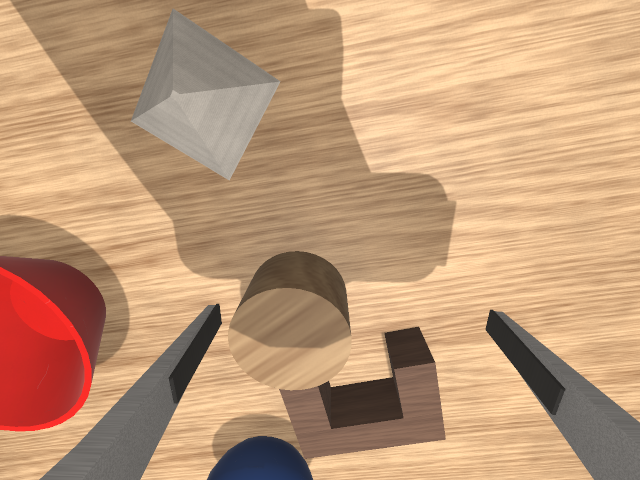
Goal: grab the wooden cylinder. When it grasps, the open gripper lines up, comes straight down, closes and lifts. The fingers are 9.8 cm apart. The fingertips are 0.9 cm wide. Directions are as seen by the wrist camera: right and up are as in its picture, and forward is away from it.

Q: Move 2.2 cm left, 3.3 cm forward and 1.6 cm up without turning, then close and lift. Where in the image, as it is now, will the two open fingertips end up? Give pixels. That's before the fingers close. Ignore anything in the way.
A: (198, 263) and (402, 267)

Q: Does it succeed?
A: No.

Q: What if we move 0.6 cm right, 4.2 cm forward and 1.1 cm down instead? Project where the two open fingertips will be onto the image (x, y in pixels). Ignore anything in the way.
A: (258, 315) and (452, 320)
